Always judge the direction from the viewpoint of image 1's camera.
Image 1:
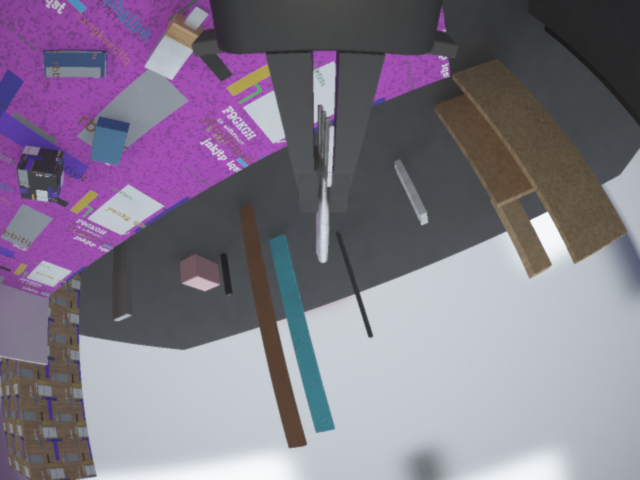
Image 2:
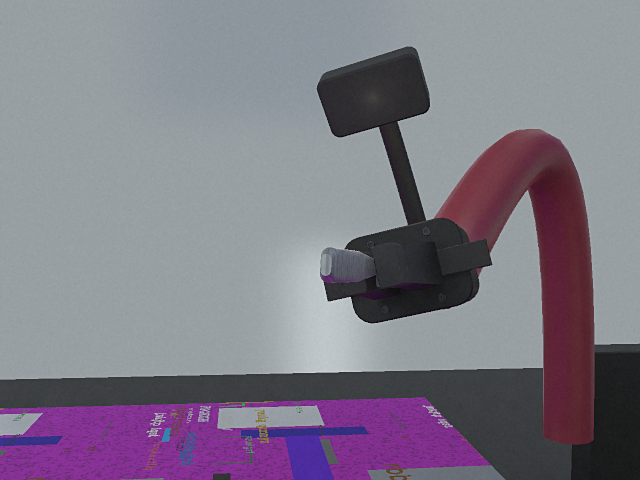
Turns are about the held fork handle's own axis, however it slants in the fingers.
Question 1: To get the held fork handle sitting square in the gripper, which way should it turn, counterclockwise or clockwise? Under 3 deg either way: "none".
Clockwise
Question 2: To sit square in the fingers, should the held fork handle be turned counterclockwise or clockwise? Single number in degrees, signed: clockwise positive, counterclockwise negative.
16
